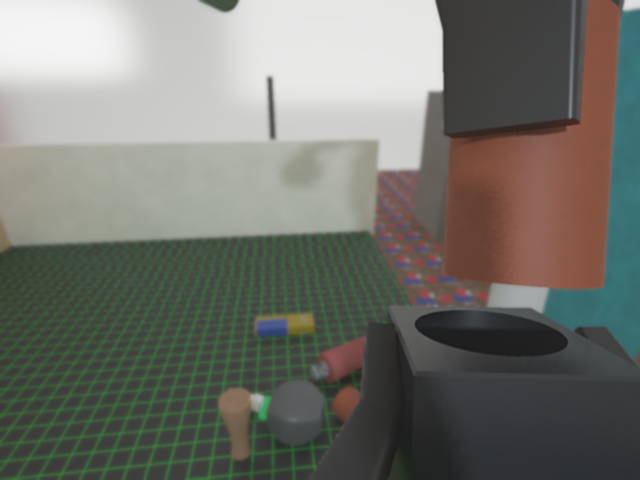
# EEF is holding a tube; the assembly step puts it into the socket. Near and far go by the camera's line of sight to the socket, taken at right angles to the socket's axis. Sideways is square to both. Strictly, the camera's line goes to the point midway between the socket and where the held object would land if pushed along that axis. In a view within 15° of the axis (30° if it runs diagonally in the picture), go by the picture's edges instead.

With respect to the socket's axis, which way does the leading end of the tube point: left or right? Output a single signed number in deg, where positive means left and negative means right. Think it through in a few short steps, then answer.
Leading end at (516, 277)
30 mm back along its center line: (523, 139)
If it were straight, that would be at (523, 137)
The difference has a component of 1.0 px right
At about 5.29 px/mm, that's 1.0 / 5.29 = 0.2 mm
Its back end leans asin(0.2 / 30) = 0° that way
So: 0
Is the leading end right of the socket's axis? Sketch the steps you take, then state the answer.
Leading end at (516, 277), socket at (485, 329)
Gap along the axis ≈ 11.9 mm
Pushed straight in, it lands at (513, 330)
Its miss has a component of 28.3 px right
Scale that way ≈ 4.97 px/mm
Offset = 28.3 / 4.97 = 5.7 mm
So: yes
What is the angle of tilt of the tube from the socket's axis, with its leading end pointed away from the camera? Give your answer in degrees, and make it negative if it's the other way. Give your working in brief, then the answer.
If it were straight, the tube would be seen about 80° from end-on
It's seen about 85° from end-on
Its back end leans 85 - 80 = 5° away from the camera, so its leading end points toward the camera
So: -5
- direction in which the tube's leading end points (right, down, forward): [-0.04, 1.00, 0.03]
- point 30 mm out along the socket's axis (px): (491, 194)
